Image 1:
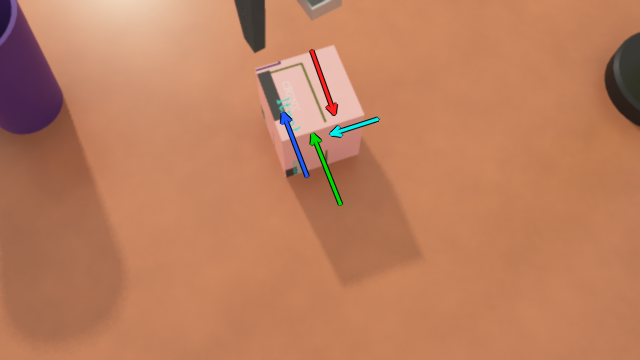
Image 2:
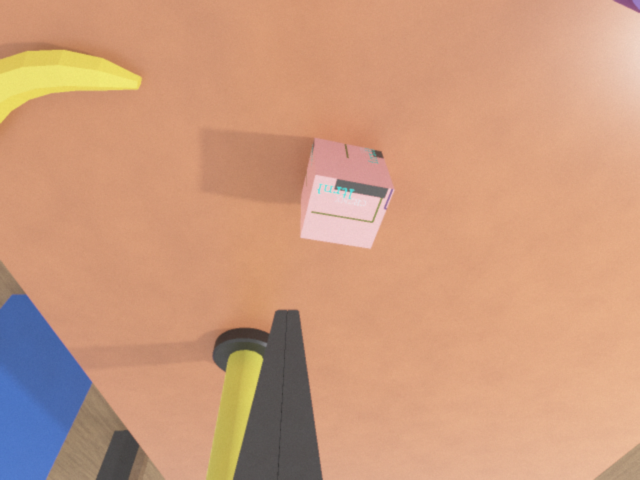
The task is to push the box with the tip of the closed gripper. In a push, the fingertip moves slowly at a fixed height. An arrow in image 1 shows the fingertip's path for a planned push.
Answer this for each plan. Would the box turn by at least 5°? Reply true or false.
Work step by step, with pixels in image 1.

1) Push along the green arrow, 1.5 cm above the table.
Center of mass: (309, 113)
Path: (340, 204) to (312, 134)
Looking along the push, its line passes 0.1 cm left of the center of mass.
That leaves almost no lever to turn it.
Answer: false
